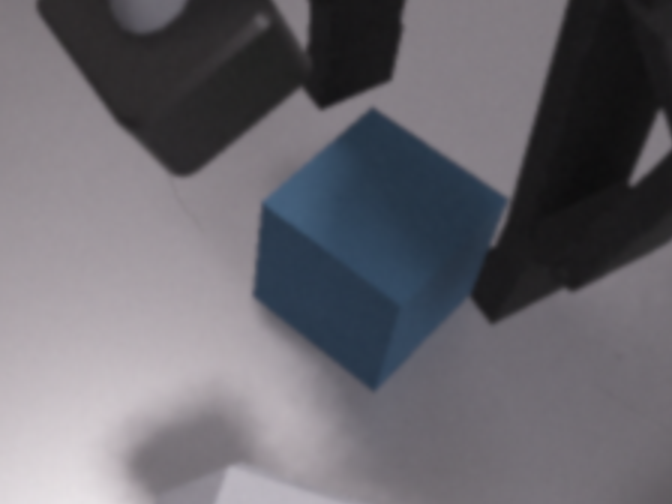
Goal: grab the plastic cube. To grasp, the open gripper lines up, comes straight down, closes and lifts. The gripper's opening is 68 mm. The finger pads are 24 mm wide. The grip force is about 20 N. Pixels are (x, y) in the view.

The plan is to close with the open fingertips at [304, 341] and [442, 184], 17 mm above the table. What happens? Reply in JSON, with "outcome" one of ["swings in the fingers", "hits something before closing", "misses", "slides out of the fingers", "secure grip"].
{"outcome": "secure grip"}
